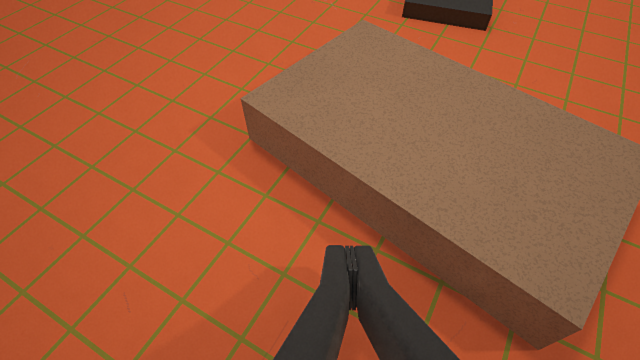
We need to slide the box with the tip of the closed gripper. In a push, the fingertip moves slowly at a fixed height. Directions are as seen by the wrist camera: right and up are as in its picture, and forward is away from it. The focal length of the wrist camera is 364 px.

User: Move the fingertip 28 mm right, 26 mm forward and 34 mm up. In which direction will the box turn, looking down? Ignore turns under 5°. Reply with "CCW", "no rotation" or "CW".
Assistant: no rotation

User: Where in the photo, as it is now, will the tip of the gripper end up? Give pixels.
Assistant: (406, 173)

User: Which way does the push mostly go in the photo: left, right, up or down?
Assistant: up

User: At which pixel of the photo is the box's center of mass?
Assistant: (429, 145)

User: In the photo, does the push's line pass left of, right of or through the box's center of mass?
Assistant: Through it

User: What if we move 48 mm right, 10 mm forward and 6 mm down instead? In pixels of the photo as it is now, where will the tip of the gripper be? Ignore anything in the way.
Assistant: (466, 273)

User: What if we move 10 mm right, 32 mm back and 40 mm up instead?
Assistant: (392, 151)
